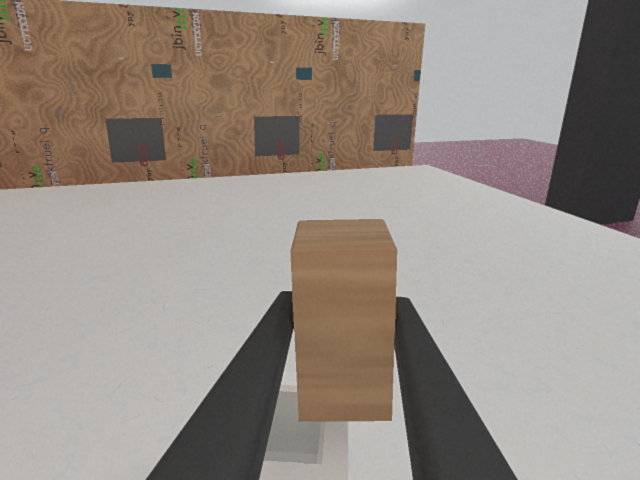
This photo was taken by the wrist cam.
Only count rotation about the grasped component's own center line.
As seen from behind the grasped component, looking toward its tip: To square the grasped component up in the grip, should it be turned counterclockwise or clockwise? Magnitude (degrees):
clockwise, 3 degrees
